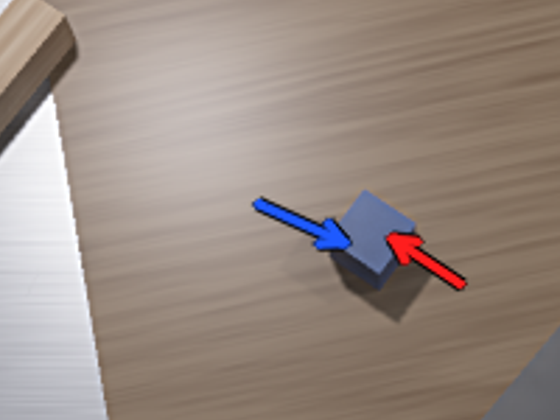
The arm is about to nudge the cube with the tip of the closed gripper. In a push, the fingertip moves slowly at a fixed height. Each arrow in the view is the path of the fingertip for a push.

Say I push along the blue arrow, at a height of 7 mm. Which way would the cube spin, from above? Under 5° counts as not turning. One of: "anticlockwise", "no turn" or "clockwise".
anticlockwise

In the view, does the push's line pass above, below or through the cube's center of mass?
Below it

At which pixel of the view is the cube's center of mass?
[371, 240]

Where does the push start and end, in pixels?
From [258, 204] to [344, 242]
